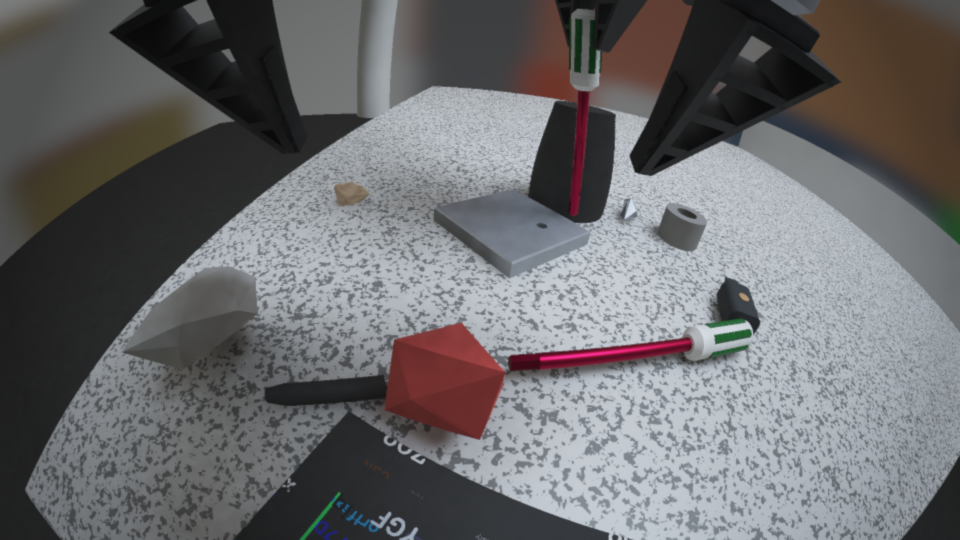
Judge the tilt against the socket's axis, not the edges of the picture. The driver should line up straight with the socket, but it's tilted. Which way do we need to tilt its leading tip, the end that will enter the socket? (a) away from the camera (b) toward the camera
b

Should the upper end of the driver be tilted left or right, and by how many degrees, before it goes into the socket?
Right, 6 degrees

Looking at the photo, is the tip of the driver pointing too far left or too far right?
It's pointing too far right.

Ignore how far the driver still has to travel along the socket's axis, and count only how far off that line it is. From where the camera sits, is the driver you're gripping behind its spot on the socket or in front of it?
Behind

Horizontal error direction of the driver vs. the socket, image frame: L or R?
R
